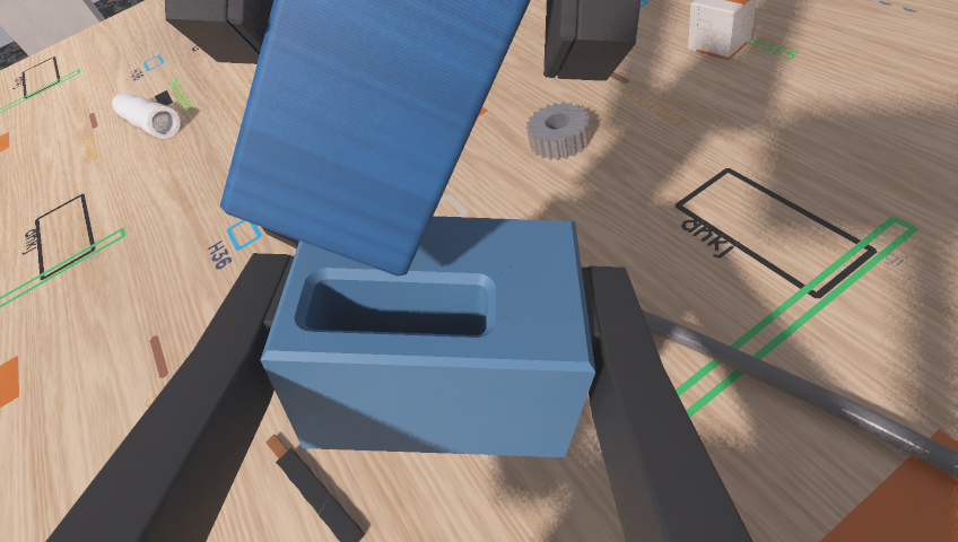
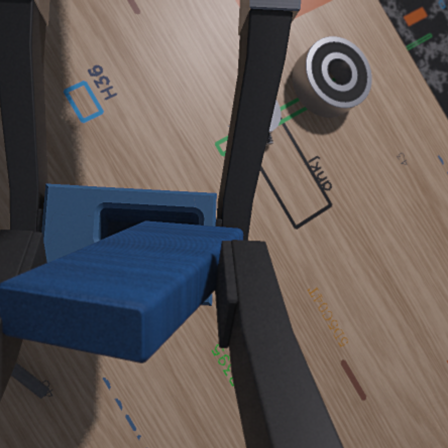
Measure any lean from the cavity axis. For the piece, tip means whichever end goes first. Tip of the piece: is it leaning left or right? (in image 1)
Left.

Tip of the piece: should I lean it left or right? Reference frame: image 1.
Right.

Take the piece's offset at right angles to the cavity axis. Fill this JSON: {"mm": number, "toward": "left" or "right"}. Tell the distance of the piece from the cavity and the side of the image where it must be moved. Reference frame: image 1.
{"mm": 11.6, "toward": "right"}

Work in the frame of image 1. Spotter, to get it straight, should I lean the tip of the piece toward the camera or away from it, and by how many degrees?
Away from the camera, 13.7°

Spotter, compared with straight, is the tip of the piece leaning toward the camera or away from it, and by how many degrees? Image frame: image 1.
Toward the camera, 13.7°

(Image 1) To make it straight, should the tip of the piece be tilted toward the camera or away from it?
The tip should be tilted 13.7° away from the camera.

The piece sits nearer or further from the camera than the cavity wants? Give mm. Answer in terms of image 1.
Further, 9.3 mm.

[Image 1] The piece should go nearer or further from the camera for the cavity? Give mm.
Nearer, 9.3 mm.

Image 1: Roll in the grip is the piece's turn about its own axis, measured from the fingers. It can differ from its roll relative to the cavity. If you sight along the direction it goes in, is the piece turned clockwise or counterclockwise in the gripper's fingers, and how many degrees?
Counterclockwise, 2.7 degrees

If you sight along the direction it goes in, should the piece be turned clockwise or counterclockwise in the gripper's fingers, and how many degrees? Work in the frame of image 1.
Clockwise, 2.7 degrees
